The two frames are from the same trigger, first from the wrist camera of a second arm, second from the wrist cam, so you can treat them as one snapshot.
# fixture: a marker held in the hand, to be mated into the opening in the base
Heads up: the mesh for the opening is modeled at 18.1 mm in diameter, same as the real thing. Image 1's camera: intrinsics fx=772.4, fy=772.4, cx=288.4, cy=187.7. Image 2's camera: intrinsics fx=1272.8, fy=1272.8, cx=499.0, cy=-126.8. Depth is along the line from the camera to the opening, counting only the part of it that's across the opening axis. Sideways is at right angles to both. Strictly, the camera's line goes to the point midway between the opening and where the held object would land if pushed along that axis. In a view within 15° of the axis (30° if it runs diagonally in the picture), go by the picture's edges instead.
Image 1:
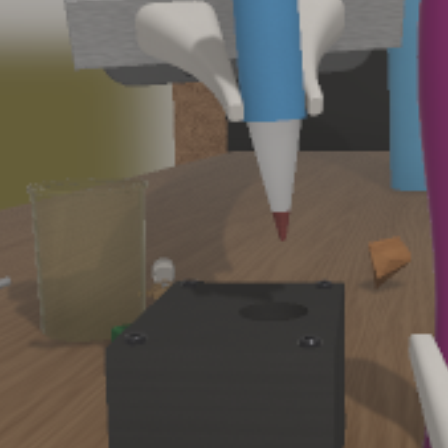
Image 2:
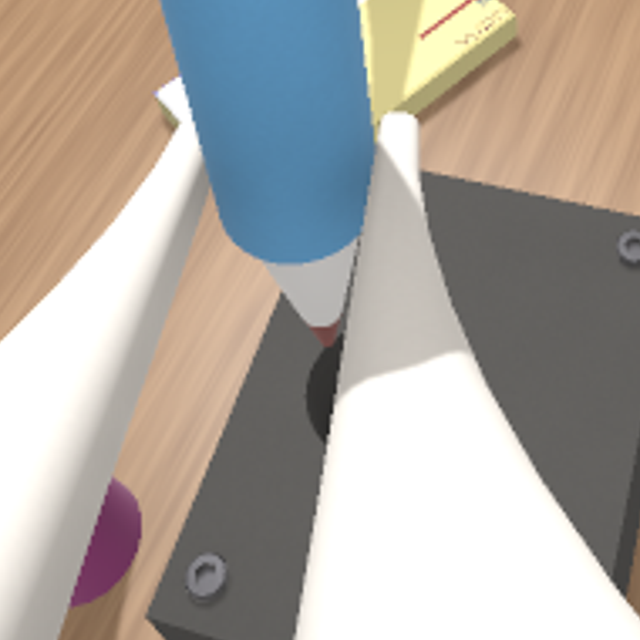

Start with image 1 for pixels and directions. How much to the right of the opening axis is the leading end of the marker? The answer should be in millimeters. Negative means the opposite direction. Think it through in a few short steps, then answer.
Lower end at (283, 239), opening at (273, 311)
Gap along the axis ≈ 18.3 mm
Pushed straight in, it lands at (284, 308)
Its miss has a component of 10.9 px to the right
Scale that way ≈ 3.83 px/mm
Offset = 10.9 / 3.83 = 2.8 mm
Answer: 2.8
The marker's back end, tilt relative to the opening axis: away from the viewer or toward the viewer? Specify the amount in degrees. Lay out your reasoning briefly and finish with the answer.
If it were straight, the marker would be seen about 79° from end-on
It's seen about 78° from end-on
Its back end leans 79 - 78 = 1° toward the viewer, so its lower end points away from the viewer
Answer: Toward, 1°
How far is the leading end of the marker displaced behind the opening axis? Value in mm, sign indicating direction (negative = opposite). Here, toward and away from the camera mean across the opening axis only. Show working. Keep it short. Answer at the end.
Image 1: lower end at (283, 239), opening at (273, 311)
Image 2: lower end at (327, 340), opening at (375, 388)
Let g be the gap along the axis, d the offset away from image 1's camera, and s the offset to the right in image 1
s ≈ 2.8 mm
In image 1 it looks 18.2 mm out along the axis: 0.96 g + 0.27 d = 18.2
In image 2 it looks 6.9 mm out along the axis: 0.42 g - 0.8 d + 0.43 s = 6.9
Solving: g = 18.3 mm, d = 2.5 mm
Answer: 2.5
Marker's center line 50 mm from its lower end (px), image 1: (268, 44)
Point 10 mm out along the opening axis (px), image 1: (272, 273)
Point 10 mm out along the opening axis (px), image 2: (365, 353)
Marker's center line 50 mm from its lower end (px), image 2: (277, 76)
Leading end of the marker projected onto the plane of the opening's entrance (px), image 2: (349, 405)
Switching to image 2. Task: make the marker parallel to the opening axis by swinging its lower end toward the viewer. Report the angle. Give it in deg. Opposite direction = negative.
0
